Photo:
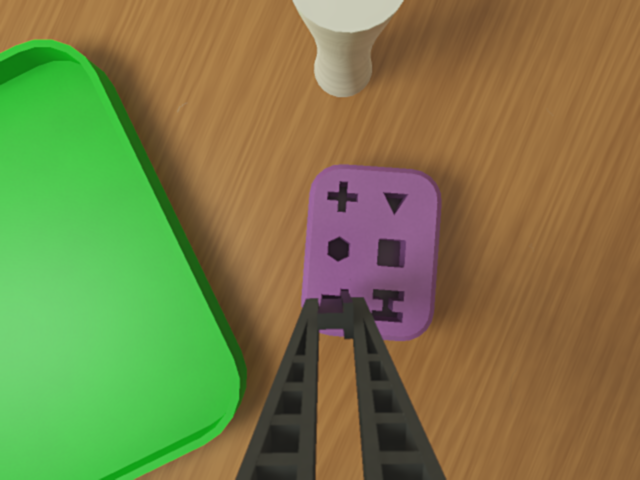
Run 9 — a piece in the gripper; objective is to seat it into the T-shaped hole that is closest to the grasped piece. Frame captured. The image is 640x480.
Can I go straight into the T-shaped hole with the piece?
Not yet. Roll the piece 5.8° clockwise, as seen from its rear end. Then guide it straight in.
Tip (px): [335, 305]
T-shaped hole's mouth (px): [334, 301]
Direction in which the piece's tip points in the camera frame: [0.03, 0.03, 1.00]
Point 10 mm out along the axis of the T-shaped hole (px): [334, 305]
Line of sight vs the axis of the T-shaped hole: 5.6°

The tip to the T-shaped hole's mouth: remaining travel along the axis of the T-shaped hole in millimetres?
Can't tell exactly from nearly end-on: roughly 4 to 21 mm. A look from the side would settle it.
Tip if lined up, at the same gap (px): [334, 305]
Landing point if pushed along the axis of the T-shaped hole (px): [334, 301]
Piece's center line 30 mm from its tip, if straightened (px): [335, 318]
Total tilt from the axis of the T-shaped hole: 0.0°
